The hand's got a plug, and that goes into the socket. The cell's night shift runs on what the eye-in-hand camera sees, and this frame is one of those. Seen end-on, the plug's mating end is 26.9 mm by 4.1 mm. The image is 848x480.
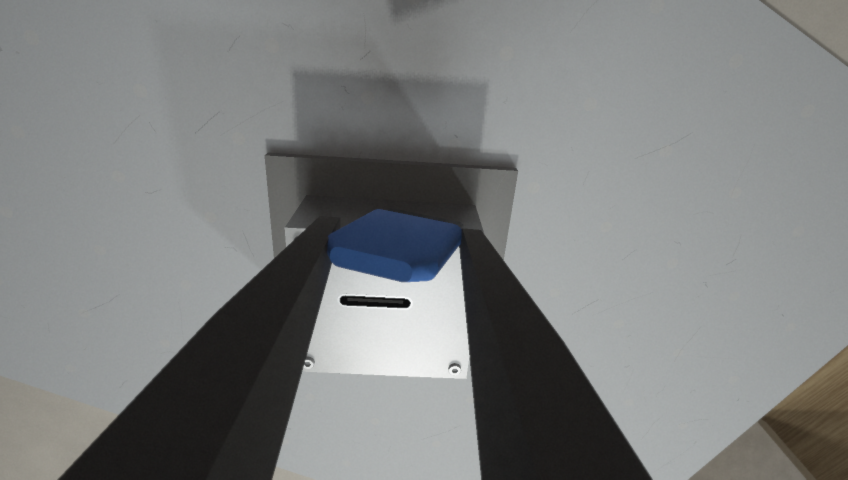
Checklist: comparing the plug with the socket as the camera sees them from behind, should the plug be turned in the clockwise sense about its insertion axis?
No
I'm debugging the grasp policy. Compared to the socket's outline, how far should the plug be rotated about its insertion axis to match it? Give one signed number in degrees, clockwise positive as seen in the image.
-2°
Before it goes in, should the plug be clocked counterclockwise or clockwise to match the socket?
counterclockwise
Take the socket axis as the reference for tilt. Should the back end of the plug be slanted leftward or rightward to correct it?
It should be slanted rightward.
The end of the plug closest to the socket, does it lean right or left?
It leans right.
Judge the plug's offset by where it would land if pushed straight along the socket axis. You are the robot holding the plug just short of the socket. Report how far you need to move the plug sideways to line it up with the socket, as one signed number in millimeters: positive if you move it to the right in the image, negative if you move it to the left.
-14.6 mm
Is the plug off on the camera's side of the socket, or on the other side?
the camera's side
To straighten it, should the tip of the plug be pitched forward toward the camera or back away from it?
The tip should be pitched forward toward the camera.
